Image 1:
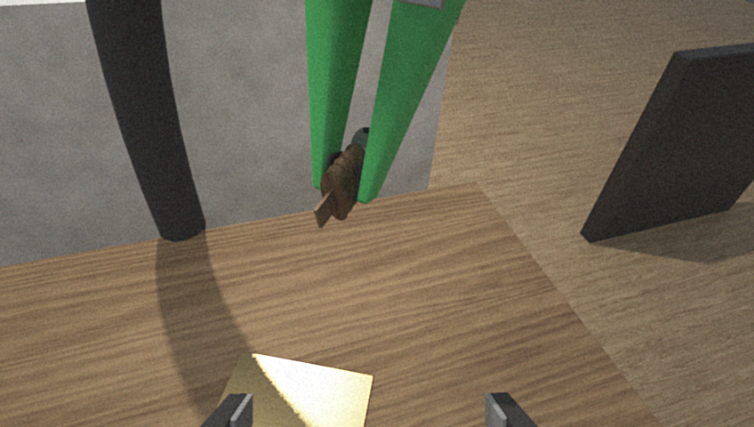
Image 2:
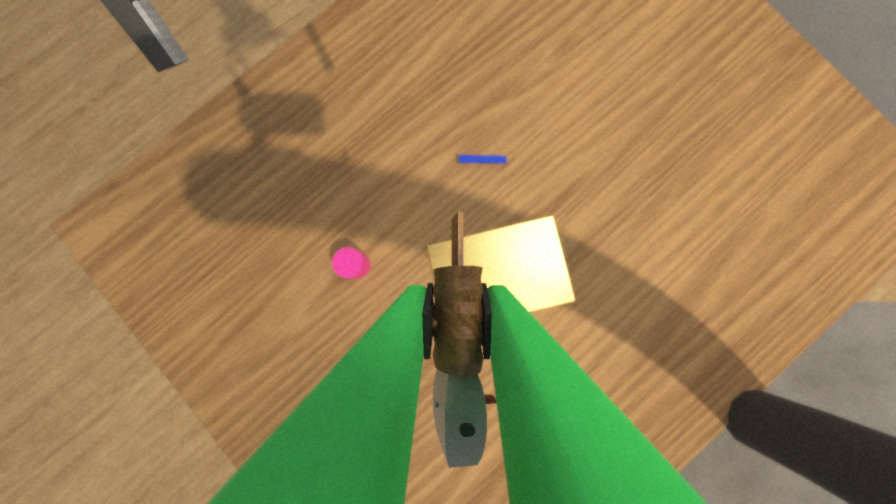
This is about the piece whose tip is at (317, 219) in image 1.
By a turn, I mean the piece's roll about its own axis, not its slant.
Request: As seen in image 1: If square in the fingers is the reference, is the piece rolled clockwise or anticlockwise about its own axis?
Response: Anticlockwise
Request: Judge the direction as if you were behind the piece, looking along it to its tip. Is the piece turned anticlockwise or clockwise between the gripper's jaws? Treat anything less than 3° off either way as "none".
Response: Clockwise
